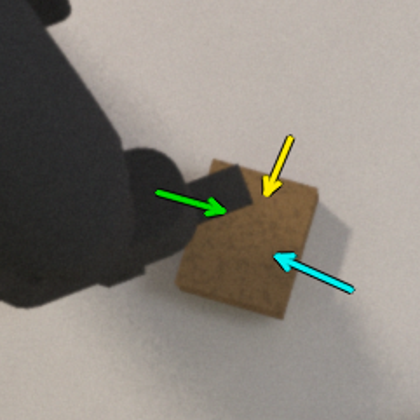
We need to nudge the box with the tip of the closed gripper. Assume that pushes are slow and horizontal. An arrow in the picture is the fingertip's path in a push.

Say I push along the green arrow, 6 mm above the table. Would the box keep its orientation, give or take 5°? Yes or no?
No
